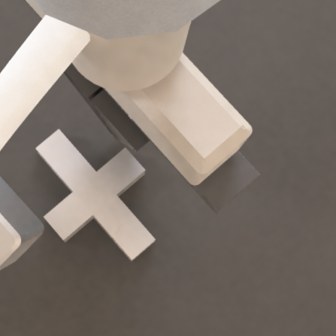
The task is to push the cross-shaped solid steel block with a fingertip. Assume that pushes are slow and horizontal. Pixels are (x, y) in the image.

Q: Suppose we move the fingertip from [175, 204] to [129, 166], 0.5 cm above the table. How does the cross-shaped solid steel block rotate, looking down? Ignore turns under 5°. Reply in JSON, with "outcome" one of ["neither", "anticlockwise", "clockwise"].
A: {"outcome": "anticlockwise"}
